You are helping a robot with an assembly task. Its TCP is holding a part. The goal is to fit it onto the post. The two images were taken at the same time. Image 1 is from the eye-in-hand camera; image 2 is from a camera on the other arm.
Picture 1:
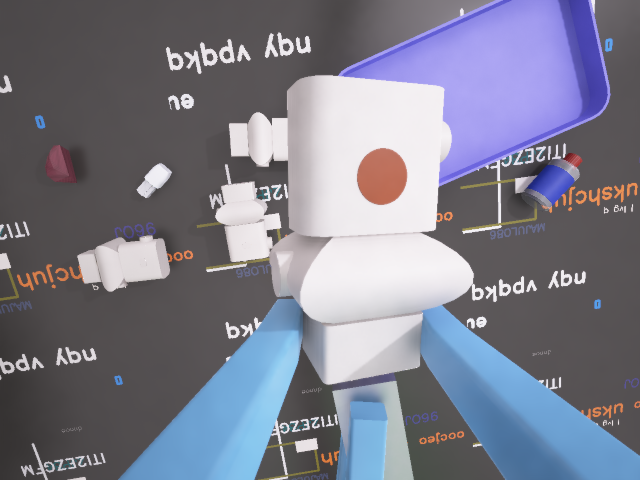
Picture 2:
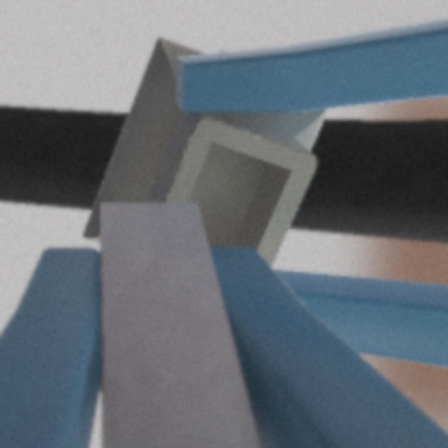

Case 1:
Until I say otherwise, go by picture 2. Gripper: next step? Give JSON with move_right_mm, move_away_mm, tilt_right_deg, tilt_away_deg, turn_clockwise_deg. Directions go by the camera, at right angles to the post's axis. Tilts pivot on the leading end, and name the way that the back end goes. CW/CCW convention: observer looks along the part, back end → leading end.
{"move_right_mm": -14.6, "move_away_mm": -3.7, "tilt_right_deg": 3, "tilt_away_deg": -11, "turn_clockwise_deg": 20}

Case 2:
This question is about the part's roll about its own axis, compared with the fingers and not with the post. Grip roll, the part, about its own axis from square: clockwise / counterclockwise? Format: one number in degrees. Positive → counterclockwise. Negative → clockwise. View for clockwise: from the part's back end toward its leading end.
+20

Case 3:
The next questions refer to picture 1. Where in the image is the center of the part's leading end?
(358, 356)

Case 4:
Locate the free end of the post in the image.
(362, 373)

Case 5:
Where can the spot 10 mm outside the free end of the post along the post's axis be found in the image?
(356, 347)

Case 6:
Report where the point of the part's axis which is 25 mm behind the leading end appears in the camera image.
(360, 274)

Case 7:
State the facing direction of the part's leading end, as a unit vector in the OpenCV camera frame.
[0.00, 0.98, 0.18]

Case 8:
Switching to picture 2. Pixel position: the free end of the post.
(146, 261)

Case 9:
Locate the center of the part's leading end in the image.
(228, 212)

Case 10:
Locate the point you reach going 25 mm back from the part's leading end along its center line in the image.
(205, 171)

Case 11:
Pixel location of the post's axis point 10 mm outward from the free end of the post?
(142, 226)

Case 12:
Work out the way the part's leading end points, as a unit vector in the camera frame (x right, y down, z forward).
[0.01, 0.21, -0.98]

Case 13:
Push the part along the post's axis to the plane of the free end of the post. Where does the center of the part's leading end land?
(244, 262)

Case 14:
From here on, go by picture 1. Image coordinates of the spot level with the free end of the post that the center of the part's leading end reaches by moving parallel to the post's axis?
(367, 401)

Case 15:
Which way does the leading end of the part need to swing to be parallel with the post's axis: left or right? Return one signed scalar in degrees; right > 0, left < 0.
+11

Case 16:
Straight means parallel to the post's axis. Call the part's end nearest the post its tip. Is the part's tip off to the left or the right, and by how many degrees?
The left, 11°
